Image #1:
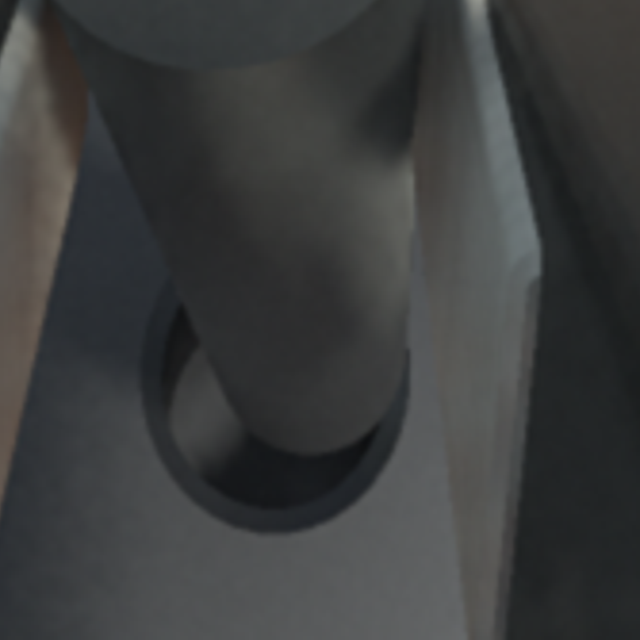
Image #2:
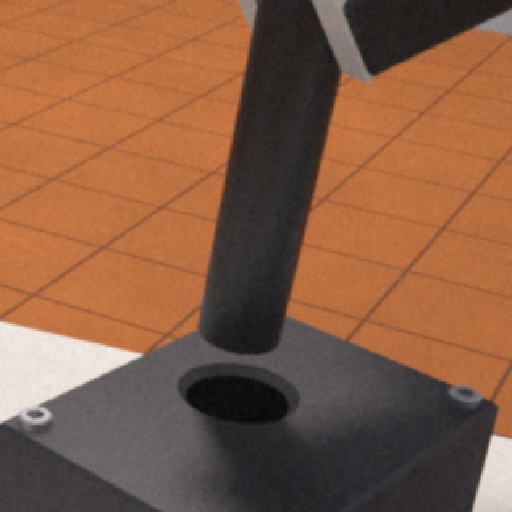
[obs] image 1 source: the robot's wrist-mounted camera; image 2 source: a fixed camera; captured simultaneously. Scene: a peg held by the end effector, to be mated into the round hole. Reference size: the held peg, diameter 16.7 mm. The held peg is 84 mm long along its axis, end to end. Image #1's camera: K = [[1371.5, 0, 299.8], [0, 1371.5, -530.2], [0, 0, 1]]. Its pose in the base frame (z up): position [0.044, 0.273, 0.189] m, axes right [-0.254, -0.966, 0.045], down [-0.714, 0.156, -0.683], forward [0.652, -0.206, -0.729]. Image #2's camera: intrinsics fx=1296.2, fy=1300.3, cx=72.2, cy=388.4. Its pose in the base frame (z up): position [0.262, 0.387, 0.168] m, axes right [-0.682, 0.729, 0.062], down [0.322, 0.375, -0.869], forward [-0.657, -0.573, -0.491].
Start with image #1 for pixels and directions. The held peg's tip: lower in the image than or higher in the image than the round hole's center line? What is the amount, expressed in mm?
0.0 mm

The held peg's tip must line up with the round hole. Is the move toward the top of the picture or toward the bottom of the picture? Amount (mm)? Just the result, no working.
0.0 mm

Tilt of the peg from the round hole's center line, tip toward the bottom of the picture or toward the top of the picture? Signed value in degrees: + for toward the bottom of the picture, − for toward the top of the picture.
0

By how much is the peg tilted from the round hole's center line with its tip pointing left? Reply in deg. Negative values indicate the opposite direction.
-5

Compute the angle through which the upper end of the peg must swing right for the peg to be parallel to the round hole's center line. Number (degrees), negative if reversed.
5
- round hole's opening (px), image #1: (275, 364)
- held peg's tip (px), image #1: (309, 334)
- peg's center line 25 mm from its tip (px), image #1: (294, 254)
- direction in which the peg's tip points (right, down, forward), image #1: [0.05, 0.69, 0.73]
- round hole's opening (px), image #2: (238, 391)
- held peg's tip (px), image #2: (238, 332)
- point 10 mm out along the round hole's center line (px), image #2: (244, 347)
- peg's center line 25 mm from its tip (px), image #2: (262, 218)
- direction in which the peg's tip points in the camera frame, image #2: [-0.11, 0.82, 0.56]
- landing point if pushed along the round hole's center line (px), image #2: (231, 386)
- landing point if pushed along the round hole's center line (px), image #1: (302, 364)
